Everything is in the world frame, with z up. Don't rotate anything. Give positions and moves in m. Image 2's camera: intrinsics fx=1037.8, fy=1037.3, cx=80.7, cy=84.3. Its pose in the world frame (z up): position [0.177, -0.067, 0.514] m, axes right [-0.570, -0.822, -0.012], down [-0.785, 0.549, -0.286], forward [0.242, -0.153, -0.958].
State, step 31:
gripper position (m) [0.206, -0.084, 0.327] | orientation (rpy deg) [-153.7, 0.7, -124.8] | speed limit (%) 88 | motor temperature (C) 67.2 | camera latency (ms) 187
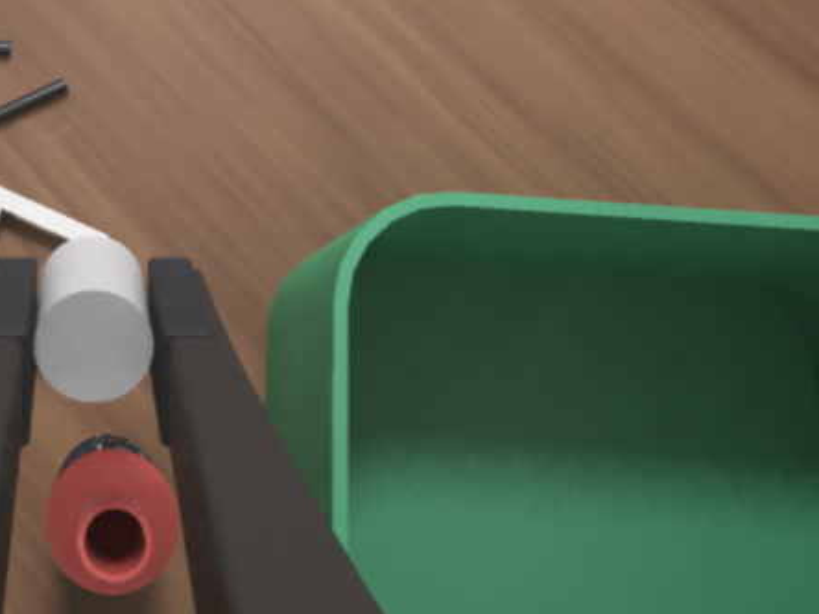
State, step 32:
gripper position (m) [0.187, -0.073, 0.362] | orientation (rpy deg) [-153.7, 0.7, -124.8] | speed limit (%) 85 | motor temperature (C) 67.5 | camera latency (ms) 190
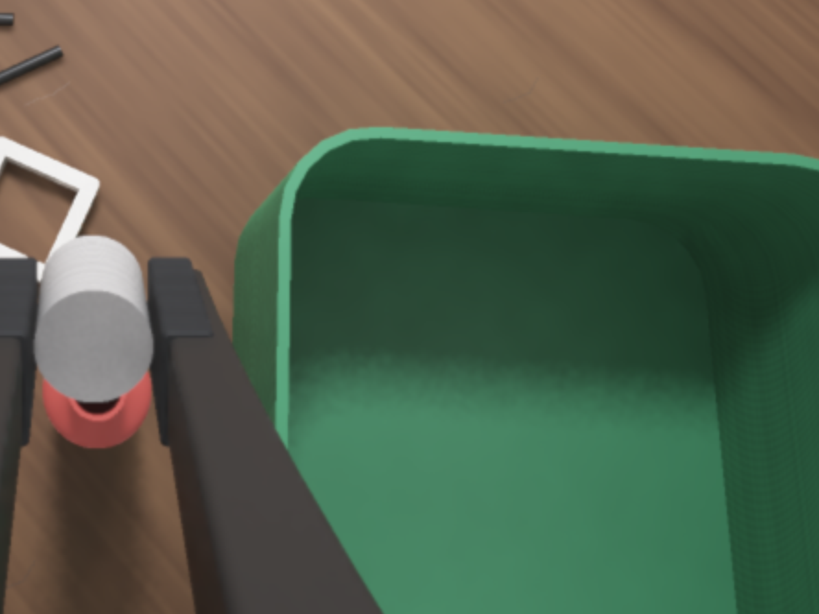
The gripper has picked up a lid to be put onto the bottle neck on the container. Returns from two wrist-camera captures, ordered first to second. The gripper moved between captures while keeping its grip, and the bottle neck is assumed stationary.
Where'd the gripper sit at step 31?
[0.206, -0.084, 0.327]
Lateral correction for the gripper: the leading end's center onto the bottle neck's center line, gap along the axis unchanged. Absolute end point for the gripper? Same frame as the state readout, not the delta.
[0.174, -0.065, 0.362]
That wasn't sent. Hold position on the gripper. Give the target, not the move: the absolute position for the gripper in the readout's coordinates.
[0.187, -0.073, 0.362]
